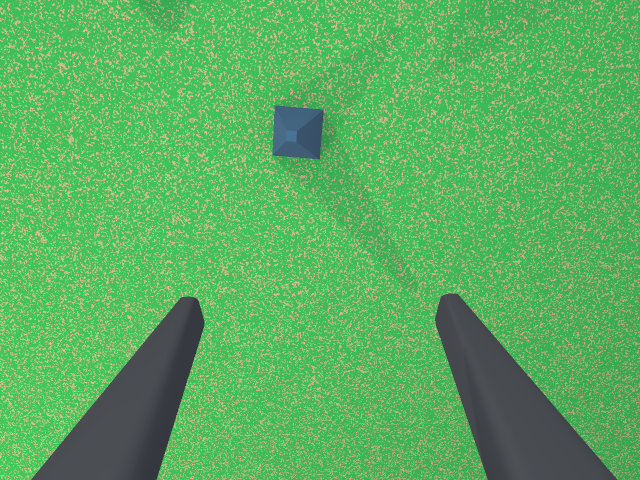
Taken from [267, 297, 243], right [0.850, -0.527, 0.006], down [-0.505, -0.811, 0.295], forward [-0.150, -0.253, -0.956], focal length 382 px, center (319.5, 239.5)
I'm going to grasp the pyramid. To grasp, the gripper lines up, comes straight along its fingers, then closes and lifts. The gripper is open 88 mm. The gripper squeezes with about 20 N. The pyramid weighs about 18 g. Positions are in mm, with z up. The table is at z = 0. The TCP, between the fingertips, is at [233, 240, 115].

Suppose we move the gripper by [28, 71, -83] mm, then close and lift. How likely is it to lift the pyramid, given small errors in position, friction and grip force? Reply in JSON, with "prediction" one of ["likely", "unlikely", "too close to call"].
{"prediction": "too close to call"}
